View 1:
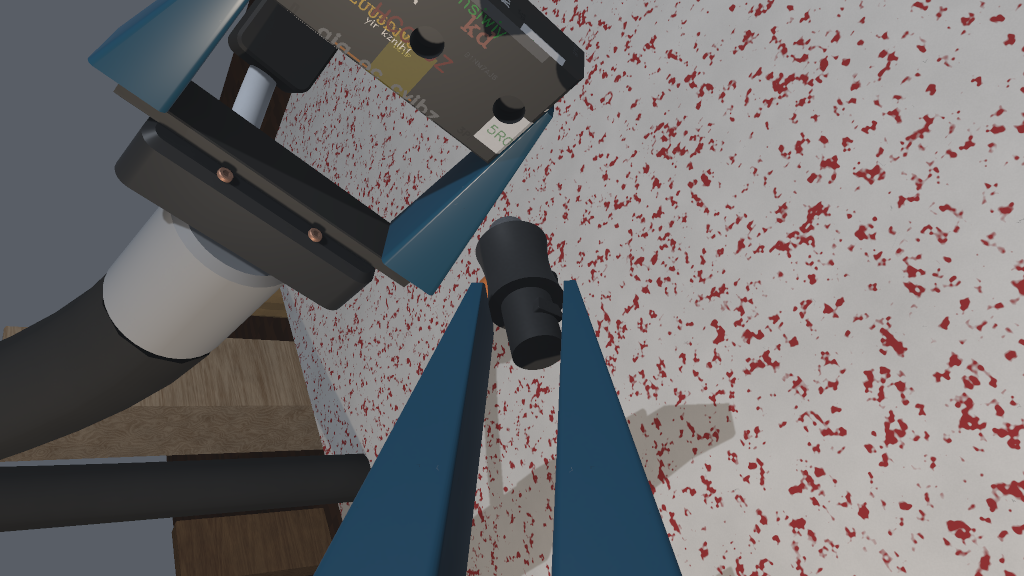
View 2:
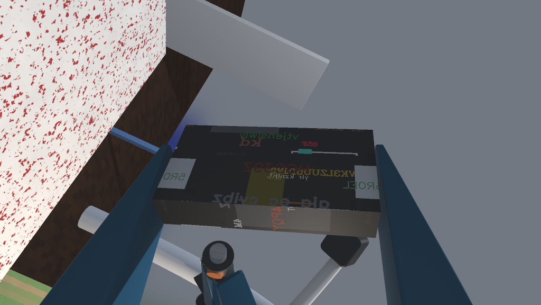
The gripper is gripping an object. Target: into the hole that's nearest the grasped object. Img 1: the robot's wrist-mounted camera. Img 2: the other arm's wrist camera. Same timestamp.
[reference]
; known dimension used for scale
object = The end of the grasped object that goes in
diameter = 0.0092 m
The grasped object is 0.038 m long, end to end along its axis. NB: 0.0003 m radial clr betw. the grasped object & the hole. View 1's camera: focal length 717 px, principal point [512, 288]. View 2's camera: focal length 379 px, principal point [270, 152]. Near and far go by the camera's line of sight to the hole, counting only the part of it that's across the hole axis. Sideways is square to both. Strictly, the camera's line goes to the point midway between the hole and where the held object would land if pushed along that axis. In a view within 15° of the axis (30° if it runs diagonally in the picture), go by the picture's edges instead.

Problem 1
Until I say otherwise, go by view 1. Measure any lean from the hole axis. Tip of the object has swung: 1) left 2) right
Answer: 1
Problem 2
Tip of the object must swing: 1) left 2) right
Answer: 2
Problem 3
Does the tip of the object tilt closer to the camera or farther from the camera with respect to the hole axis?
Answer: Farther
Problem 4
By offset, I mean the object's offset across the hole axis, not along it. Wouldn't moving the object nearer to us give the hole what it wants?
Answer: No
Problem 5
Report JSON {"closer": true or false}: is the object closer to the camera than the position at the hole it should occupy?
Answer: {"closer": true}
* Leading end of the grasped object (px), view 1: [506, 230]
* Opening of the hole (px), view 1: [508, 110]
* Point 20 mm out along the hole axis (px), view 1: [503, 149]
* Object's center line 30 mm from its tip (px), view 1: [531, 322]
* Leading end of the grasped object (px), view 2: [218, 251]
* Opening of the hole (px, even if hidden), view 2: [199, 188]
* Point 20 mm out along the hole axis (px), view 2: [208, 216]
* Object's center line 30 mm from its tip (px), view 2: [219, 269]
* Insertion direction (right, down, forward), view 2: [-0.07, -0.73, -0.68]
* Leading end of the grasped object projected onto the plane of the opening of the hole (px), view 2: [196, 181]
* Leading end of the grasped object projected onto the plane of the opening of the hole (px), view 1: [522, 106]
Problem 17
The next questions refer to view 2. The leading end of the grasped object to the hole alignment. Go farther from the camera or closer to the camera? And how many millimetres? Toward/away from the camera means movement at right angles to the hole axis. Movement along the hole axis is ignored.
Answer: Closer, 4 mm
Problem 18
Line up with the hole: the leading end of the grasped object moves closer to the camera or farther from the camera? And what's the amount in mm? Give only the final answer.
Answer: Closer, 4 mm
